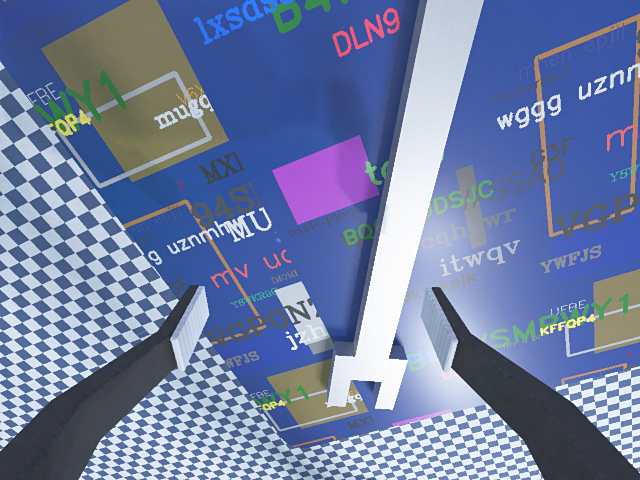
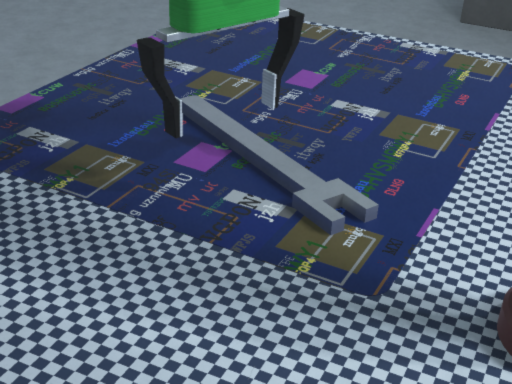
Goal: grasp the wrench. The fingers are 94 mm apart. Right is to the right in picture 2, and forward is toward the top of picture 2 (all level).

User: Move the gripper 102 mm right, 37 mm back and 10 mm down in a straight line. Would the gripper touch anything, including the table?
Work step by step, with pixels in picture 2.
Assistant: Path of the gripper's tip: [223, 118] to [348, 153]
Height above the table: 53 mm to 43 mm
Nothing is in the way.
Answer: No
